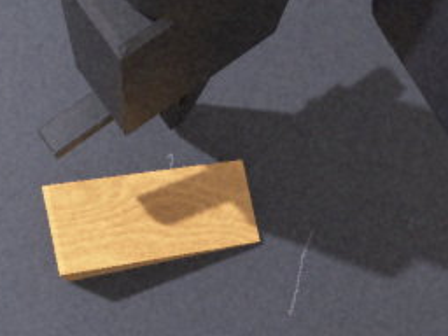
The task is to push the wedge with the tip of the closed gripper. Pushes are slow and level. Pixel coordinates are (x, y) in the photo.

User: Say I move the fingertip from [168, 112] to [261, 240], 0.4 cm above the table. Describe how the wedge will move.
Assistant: It slides, and turns clockwise by about 30° (seen from above).

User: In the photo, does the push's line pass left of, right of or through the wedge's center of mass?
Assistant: Right of it

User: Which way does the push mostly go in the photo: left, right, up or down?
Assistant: down
